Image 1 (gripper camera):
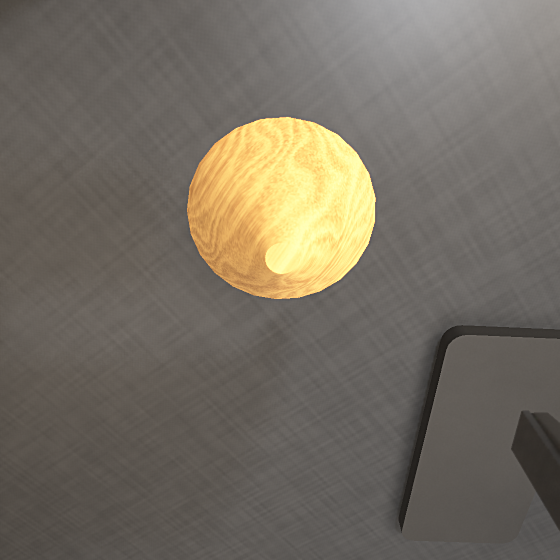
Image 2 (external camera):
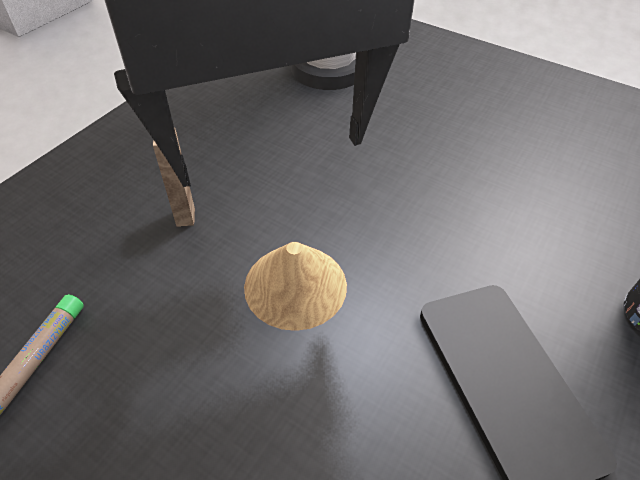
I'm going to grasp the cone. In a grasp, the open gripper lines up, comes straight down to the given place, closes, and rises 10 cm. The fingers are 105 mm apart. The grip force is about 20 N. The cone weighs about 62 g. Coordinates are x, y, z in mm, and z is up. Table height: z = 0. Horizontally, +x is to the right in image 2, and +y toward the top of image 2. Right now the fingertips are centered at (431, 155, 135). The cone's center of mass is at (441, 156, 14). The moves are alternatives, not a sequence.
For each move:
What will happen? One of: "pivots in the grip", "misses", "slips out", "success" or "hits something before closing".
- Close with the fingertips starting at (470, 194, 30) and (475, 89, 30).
misses
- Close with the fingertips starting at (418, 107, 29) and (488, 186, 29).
slips out
